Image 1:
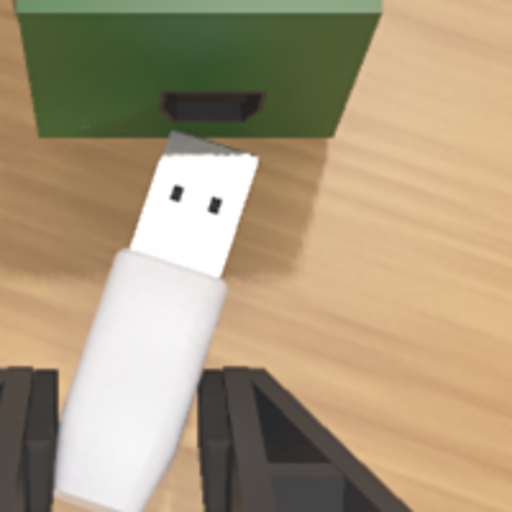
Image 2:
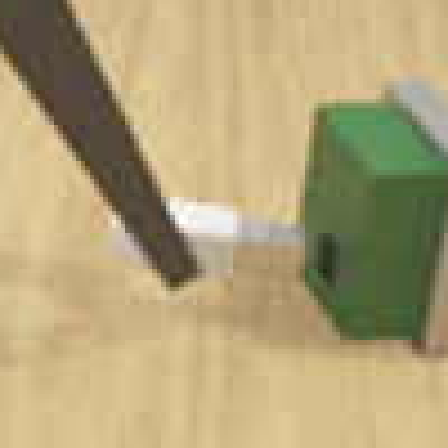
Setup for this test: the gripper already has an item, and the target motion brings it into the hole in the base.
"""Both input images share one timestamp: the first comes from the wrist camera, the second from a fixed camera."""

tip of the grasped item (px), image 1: [213, 154]
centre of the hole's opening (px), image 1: [211, 106]
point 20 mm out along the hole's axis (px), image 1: [214, 318]
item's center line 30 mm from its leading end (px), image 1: [108, 468]
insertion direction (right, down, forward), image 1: [0.00, -0.96, 0.27]
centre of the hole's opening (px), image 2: [328, 261]
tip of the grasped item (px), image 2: [302, 254]
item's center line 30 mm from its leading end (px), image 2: [132, 233]
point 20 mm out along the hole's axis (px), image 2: [220, 265]
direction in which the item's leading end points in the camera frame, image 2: [0.99, 0.12, 0.01]
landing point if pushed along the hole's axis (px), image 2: [329, 253]
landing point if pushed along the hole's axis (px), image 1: [212, 101]
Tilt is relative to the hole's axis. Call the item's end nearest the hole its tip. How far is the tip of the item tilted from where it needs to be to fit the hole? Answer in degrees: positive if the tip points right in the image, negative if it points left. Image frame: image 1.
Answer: +18°
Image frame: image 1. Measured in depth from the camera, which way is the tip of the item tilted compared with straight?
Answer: Away from the camera
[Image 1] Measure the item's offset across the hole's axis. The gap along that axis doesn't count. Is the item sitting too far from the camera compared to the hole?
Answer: No
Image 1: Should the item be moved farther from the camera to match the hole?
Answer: Yes
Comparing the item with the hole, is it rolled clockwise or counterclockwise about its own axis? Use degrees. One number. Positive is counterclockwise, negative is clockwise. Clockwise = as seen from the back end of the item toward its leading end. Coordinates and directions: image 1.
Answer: 0
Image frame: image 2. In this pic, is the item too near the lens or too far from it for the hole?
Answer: Too near
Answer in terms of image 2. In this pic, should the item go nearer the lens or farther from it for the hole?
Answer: Farther
